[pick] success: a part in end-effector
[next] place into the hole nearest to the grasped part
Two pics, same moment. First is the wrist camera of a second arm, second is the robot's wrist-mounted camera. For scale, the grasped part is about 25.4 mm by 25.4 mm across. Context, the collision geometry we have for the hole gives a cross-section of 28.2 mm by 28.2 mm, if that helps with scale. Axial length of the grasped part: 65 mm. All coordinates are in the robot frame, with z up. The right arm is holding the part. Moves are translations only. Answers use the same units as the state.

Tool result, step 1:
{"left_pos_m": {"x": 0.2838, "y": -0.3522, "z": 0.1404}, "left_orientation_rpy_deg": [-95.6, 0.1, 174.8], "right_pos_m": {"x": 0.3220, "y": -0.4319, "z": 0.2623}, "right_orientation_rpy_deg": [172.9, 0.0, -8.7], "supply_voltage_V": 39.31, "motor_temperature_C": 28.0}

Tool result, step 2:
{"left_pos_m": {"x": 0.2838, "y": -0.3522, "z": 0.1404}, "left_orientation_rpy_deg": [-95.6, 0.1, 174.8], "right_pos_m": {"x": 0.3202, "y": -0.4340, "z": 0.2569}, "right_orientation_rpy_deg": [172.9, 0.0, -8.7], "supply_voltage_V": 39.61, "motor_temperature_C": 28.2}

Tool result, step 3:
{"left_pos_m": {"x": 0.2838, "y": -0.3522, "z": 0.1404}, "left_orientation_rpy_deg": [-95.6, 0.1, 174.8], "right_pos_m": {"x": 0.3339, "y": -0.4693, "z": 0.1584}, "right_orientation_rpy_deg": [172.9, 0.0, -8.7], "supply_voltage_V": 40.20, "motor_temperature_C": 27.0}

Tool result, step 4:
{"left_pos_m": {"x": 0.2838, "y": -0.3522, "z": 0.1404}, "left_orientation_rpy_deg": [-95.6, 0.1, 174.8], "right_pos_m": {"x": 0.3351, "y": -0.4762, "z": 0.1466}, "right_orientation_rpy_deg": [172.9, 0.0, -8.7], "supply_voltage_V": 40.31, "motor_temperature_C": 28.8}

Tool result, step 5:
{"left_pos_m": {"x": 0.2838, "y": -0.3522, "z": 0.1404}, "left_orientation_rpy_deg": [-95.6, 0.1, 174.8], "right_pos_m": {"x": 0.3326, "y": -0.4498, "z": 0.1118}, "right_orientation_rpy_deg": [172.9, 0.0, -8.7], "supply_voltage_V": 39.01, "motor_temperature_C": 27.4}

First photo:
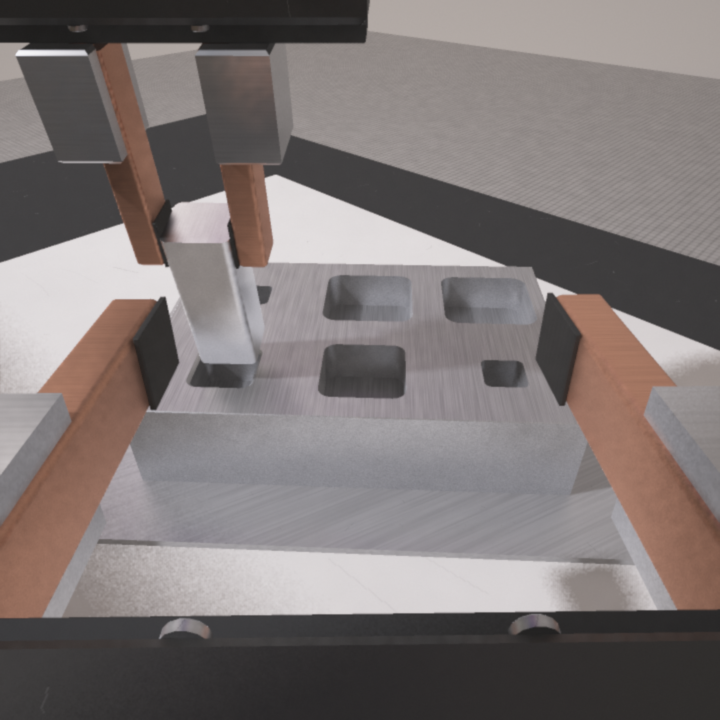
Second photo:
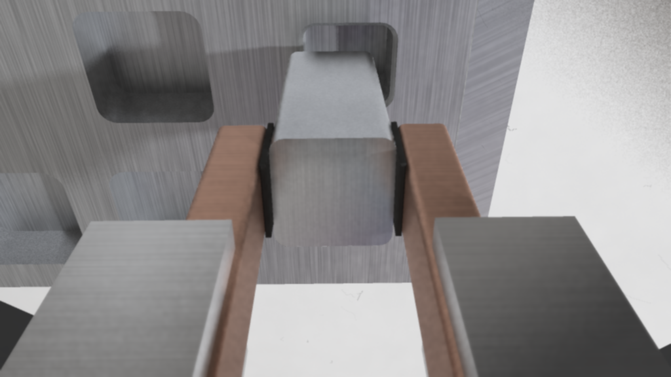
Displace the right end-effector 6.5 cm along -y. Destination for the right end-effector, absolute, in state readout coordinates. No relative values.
{"x": 0.3326, "y": -0.5148, "z": 0.1118}

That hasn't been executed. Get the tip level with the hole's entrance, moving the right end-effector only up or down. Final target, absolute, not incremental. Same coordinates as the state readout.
{"x": 0.3326, "y": -0.4498, "z": 0.0991}

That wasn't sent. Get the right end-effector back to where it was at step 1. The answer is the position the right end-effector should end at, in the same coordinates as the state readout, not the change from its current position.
{"x": 0.3220, "y": -0.4319, "z": 0.2623}
